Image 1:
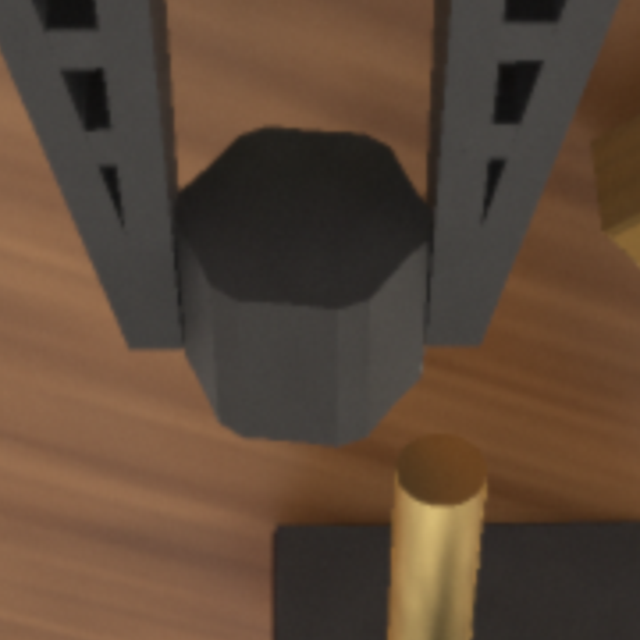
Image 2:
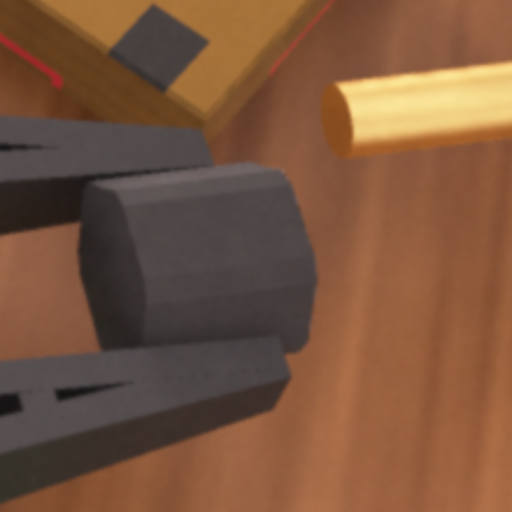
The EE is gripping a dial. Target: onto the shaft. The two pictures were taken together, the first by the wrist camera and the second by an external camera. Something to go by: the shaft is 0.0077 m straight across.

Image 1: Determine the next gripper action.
Move the dial 12 mm right and 5 mm toward the camera. Then push it straight on.
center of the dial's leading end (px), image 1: (304, 356)
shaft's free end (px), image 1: (441, 469)
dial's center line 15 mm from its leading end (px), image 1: (302, 235)
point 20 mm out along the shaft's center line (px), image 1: (452, 317)
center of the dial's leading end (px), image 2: (277, 255)
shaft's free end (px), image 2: (336, 121)
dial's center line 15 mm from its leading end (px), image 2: (133, 274)
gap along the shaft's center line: 9 mm
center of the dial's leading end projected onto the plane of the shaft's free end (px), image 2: (360, 244)
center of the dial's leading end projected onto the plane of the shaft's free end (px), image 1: (305, 420)
